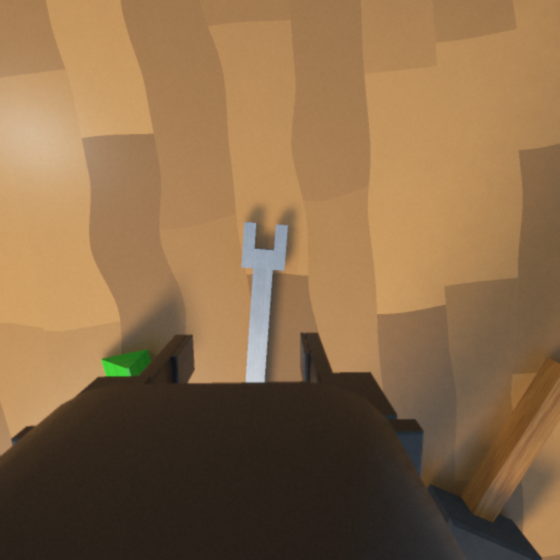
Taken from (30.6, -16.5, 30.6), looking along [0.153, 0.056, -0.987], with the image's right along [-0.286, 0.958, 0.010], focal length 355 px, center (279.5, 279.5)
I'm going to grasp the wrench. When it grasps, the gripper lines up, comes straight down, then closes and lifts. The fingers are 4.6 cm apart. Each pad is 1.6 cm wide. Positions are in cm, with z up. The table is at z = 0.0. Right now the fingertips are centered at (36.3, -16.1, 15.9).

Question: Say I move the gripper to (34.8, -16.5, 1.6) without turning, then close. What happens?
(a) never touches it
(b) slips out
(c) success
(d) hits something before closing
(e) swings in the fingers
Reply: a

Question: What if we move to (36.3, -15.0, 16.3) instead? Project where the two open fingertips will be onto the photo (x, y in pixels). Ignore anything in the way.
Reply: (217, 362) and (325, 360)

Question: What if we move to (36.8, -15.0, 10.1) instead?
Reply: (232, 329) and (308, 328)
